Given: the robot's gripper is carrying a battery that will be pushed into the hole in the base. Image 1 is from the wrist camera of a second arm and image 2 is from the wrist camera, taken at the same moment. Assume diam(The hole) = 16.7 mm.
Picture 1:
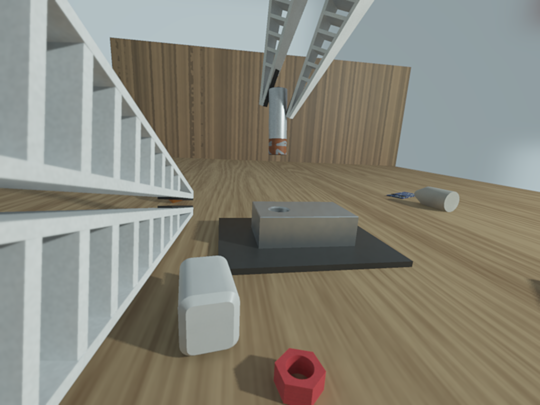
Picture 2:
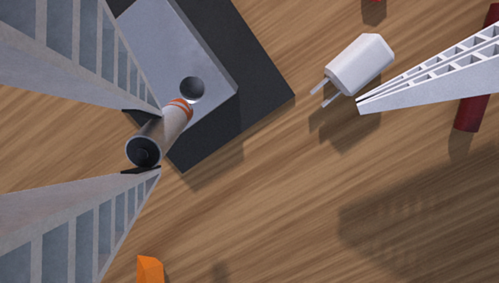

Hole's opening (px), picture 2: (191, 89)
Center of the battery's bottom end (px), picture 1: (277, 154)

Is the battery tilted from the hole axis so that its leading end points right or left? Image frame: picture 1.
Right

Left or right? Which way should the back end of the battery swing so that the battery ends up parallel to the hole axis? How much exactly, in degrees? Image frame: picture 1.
2° right
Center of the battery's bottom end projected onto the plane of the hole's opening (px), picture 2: (196, 93)
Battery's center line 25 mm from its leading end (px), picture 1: (277, 122)

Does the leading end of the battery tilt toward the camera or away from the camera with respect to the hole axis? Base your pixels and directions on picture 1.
Toward

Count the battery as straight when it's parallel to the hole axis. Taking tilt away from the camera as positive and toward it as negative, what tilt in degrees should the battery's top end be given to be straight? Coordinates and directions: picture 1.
-4°
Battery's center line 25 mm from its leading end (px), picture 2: (164, 128)

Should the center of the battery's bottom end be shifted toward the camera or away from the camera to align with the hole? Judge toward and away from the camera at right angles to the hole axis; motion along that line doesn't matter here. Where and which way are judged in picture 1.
Away
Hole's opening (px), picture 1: (279, 209)
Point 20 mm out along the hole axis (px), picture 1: (280, 186)
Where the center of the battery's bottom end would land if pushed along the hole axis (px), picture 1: (274, 209)
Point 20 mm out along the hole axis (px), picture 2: (184, 95)
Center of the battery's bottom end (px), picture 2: (180, 110)

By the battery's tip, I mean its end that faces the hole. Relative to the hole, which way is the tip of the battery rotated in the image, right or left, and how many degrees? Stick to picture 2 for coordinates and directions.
Right, 3 degrees

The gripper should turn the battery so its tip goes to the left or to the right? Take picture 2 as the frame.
So the tip goes to the left.
